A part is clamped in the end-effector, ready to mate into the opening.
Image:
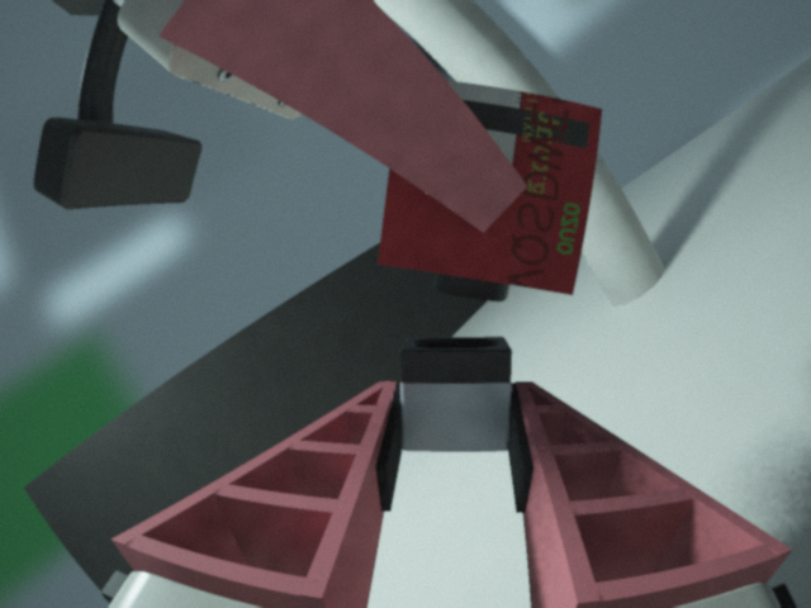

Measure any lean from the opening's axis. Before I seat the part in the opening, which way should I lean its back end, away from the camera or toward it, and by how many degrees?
Away from the camera, by 8.0 degrees.
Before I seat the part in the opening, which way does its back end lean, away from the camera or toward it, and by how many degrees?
Toward the camera, by 8.0 degrees.
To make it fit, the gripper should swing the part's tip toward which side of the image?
Right
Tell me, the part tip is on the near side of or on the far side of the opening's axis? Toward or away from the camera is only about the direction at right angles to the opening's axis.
Far side
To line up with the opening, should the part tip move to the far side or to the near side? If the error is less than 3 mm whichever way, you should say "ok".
Near side
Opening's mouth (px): (455, 342)
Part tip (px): (470, 293)
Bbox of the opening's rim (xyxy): [415, 338, 496, 347]
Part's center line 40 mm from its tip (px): (494, 132)
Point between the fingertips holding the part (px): (496, 207)
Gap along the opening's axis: 10.4 mm
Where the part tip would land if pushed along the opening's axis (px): (470, 335)
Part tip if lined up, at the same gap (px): (455, 297)
